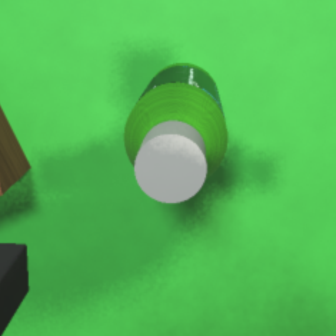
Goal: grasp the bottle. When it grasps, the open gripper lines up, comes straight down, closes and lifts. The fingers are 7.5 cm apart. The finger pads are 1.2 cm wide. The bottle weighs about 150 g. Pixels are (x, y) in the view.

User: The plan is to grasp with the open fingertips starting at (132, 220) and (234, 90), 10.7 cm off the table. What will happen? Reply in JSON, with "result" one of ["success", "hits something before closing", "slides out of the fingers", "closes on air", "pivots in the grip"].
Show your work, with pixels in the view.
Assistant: Way in: clear.
The fingers overlap it by 2.2 cm from their tips.
Width at the pads: 2.8 cm
Once gripped, the pads press on it about 30° from head-on.
Weight: about 150 g
Center of mass: (179, 119), 0.5 cm horizontally from the middle of where it's gripped
The pads can hold that.
Answer: {"result": "success"}
